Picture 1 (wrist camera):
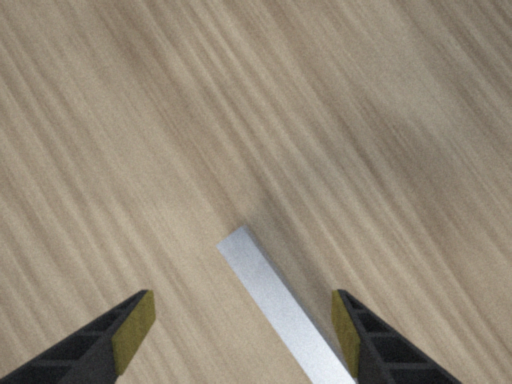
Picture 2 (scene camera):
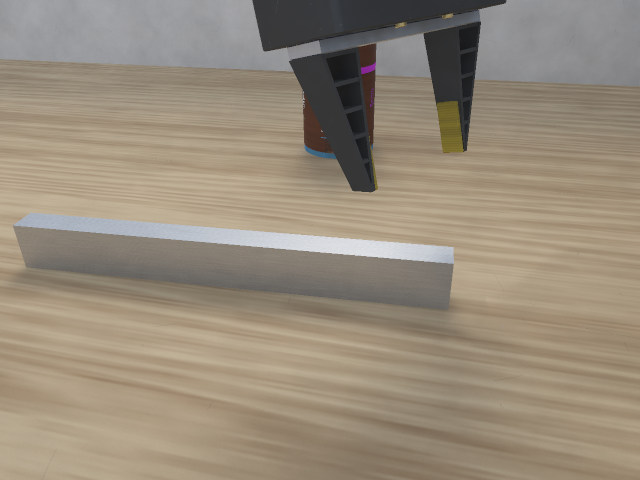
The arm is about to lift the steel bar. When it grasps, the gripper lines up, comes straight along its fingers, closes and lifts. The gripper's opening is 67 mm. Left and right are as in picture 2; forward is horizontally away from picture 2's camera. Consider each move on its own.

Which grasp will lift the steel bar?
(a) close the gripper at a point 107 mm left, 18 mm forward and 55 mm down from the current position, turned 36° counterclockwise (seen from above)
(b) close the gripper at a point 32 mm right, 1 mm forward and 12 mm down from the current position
(a)
